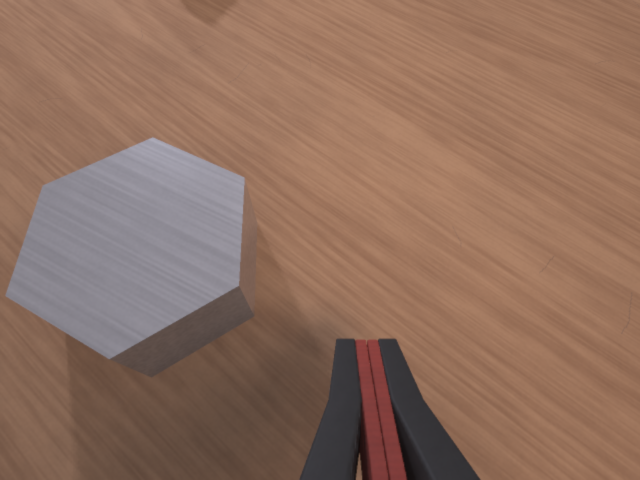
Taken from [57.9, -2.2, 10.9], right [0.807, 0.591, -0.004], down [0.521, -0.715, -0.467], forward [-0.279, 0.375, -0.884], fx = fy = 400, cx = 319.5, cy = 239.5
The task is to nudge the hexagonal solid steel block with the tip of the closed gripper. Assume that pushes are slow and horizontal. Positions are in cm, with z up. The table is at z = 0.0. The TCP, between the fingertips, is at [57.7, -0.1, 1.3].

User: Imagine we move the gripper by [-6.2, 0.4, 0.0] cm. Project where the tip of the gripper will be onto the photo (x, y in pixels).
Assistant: [185, 218]

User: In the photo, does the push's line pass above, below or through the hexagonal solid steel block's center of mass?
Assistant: Above it

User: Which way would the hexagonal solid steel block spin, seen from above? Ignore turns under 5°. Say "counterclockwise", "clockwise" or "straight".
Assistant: counterclockwise
